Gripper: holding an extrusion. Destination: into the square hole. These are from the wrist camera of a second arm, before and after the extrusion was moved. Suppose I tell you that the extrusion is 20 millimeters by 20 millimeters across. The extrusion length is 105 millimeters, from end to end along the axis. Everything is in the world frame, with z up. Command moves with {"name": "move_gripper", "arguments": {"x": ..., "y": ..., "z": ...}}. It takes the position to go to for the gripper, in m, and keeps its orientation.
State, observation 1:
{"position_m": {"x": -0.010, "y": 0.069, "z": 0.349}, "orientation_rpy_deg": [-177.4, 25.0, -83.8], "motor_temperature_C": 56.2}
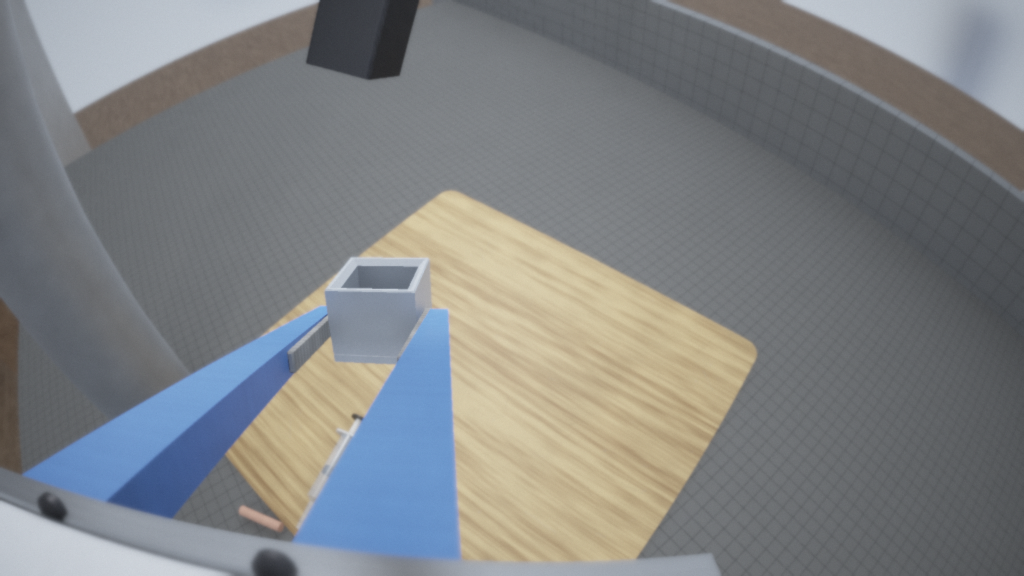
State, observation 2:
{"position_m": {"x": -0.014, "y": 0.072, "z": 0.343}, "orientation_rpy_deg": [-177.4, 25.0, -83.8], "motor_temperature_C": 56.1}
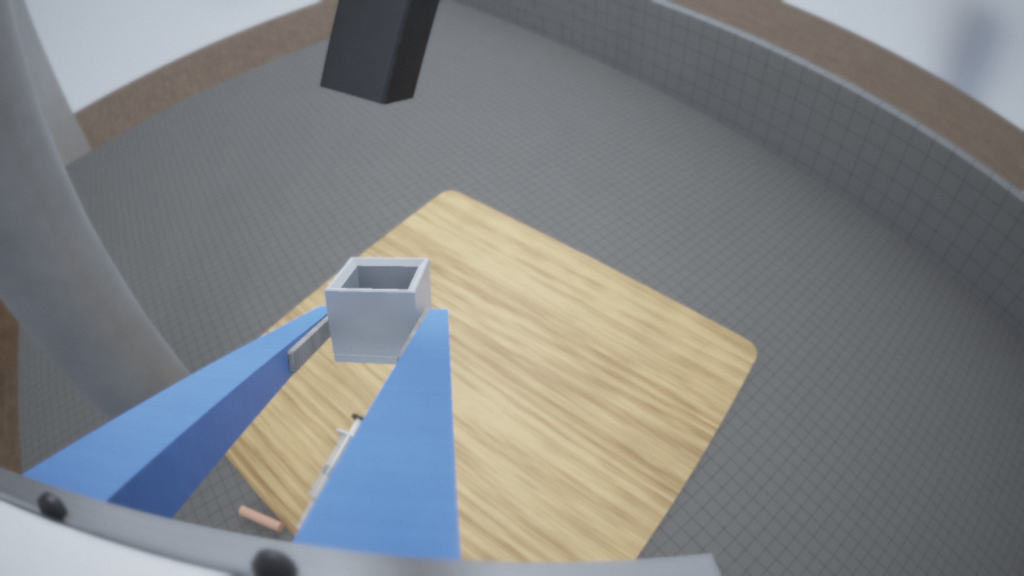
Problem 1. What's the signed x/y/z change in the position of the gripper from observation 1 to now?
{"x": -0.004, "y": 0.003, "z": -0.006}
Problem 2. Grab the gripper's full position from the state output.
{"x": -0.014, "y": 0.072, "z": 0.343}
